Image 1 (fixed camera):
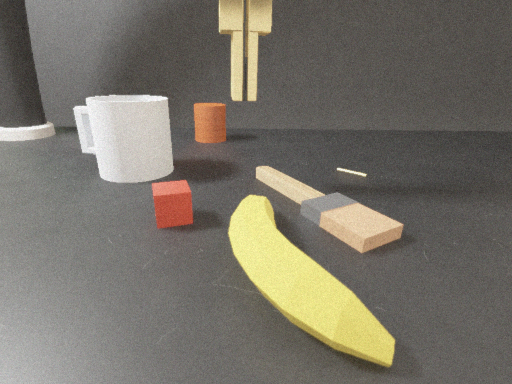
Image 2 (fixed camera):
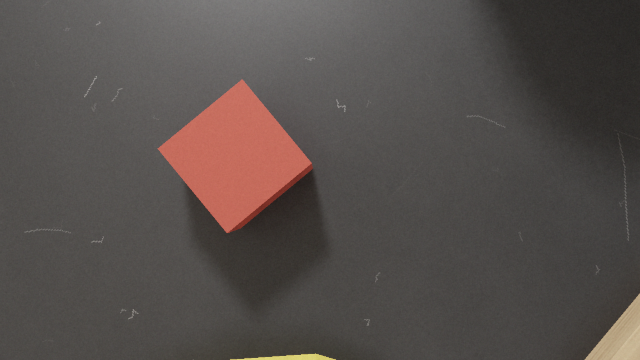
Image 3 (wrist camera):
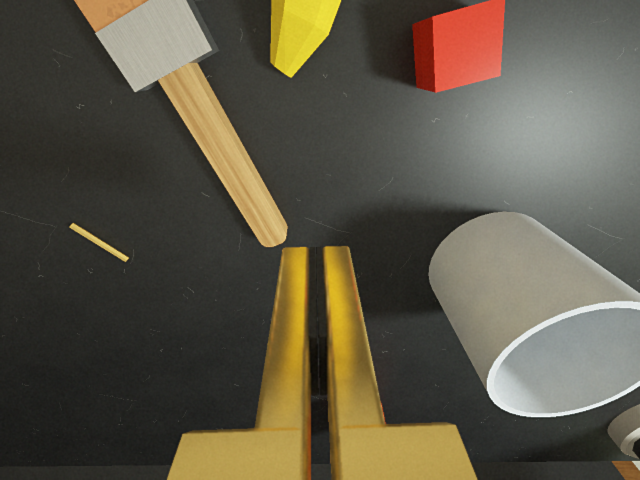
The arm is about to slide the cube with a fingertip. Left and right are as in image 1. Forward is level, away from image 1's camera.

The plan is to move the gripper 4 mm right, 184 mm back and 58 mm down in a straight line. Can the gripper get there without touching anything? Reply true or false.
true
